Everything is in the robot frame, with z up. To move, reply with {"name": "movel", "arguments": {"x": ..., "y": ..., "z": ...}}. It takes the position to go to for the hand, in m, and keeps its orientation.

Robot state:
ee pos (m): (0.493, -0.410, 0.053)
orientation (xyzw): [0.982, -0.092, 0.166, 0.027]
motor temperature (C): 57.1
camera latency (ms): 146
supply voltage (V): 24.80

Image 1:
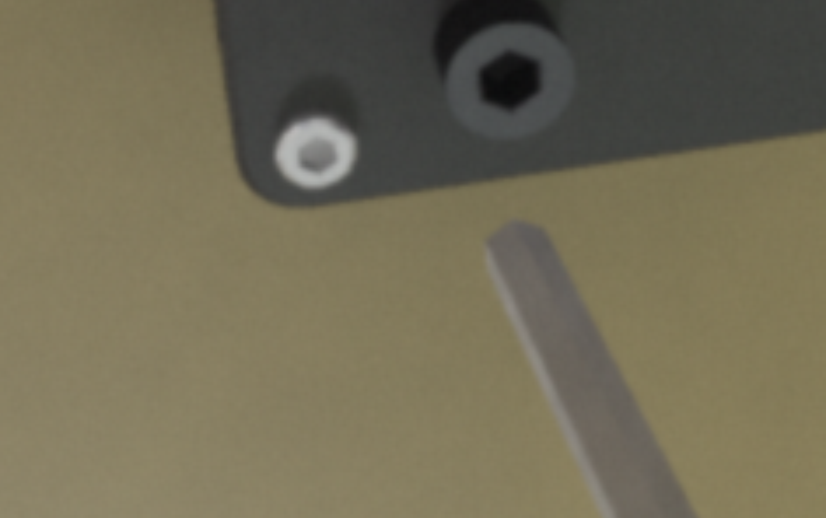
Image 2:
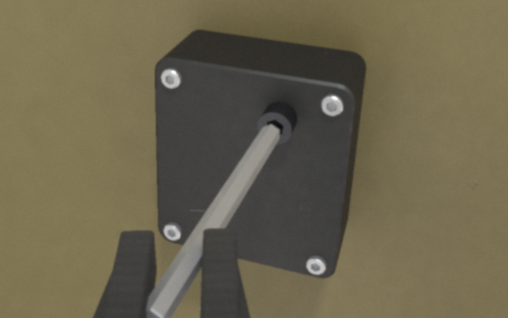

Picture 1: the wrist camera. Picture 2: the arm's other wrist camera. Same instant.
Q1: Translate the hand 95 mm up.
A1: {"name": "movel", "arguments": {"x": 0.493, "y": -0.410, "z": 0.148}}
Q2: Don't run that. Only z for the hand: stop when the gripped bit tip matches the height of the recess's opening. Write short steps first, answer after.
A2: Now at (0.493, -0.410, 0.053)
Move by (0.000, 0.000, -0.012)
x: 0.493 + 0.000 = 0.493
y: -0.410 + 0.000 = -0.410
z: 0.053 - 0.012 = 0.041
Answer: {"name": "movel", "arguments": {"x": 0.493, "y": -0.410, "z": 0.041}}
